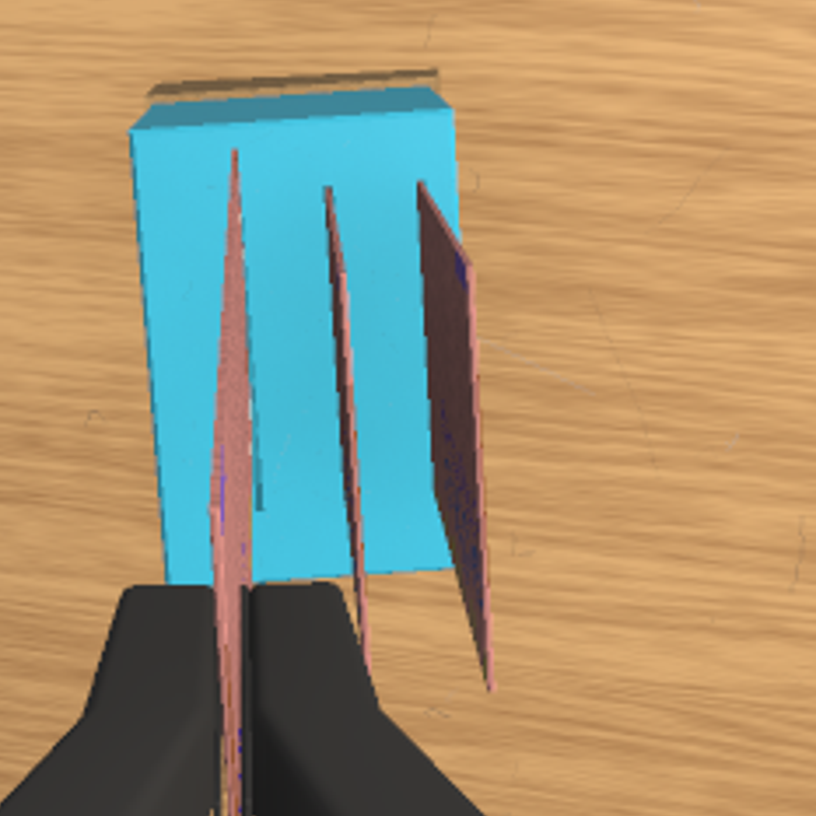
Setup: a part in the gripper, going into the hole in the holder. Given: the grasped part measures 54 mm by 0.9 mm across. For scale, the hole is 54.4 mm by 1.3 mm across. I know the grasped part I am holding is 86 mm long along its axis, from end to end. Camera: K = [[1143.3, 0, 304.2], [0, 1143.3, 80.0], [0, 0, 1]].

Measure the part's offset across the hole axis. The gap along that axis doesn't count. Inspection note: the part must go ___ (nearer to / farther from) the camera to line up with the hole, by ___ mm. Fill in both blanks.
Farther from, 10 mm
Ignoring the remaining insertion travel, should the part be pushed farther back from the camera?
Yes.
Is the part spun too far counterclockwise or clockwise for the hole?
Clockwise
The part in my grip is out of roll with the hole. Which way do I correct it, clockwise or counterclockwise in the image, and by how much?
Counterclockwise, by 2°.
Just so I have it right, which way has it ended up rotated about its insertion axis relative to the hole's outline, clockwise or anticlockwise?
Clockwise
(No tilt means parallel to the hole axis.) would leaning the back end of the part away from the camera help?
no
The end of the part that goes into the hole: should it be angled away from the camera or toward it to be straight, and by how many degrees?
Away from the camera, 10°
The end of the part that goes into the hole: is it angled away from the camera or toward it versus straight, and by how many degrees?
Toward the camera, 10°
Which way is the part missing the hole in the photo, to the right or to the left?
It's missing it to the left.
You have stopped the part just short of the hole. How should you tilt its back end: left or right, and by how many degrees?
Left, 3°
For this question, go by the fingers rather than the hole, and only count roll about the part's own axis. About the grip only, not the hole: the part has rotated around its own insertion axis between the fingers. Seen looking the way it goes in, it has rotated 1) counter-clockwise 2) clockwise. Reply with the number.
1
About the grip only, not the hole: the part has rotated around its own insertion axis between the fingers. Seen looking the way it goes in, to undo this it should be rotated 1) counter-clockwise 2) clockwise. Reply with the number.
2
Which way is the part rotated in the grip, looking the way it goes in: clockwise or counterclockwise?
counterclockwise
